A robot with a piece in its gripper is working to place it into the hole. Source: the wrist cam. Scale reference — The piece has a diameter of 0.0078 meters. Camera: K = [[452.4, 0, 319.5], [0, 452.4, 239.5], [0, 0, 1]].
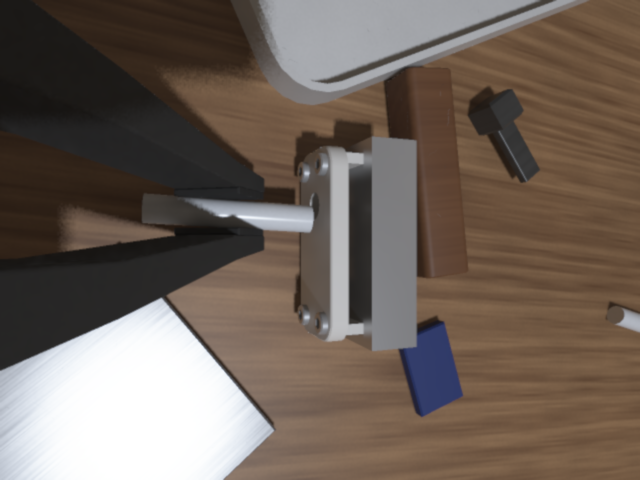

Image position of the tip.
(309, 219)
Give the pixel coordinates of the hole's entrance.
(314, 206)
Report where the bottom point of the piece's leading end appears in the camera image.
(309, 232)
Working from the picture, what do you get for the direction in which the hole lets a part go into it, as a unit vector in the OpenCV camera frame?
[0.94, 0.00, 0.35]
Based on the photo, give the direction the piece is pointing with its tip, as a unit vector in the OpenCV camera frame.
[0.96, 0.05, 0.28]
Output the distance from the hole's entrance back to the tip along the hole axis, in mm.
2.1 mm
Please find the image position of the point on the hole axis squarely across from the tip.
(307, 205)
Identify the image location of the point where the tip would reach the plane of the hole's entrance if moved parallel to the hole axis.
(316, 219)
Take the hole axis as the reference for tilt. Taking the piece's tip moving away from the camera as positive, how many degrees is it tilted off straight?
-5°
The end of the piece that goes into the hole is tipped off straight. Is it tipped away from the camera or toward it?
toward
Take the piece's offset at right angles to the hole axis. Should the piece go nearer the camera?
No
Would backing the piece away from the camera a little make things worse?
No
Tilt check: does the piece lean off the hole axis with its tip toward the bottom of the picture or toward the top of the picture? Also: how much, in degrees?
down, 3°
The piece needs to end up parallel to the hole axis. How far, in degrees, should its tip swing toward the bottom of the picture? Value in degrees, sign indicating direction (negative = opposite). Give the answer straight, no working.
-3
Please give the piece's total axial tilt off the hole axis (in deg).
5°
